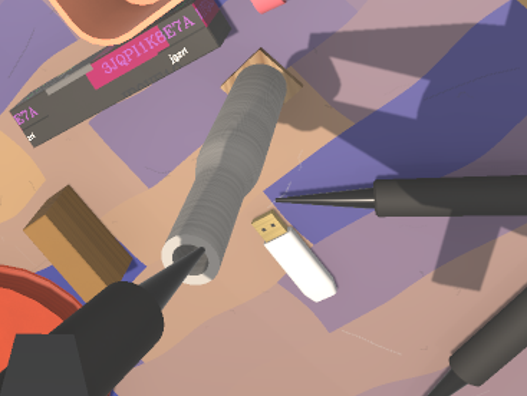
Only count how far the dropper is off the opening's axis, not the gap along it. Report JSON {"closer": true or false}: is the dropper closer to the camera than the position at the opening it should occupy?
{"closer": true}
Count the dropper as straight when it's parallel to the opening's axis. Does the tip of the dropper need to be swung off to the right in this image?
No.
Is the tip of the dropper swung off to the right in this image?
Yes.
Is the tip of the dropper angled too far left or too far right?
Too far right
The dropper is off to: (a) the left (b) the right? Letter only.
b
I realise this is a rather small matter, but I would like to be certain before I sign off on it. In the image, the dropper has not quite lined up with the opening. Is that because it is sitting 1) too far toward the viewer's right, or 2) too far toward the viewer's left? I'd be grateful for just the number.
1
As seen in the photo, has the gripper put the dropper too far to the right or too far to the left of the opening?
It has put it too far to the right.
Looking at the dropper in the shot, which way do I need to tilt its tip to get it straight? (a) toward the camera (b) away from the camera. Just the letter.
a
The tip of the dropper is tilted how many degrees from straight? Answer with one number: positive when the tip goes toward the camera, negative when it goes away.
-6°
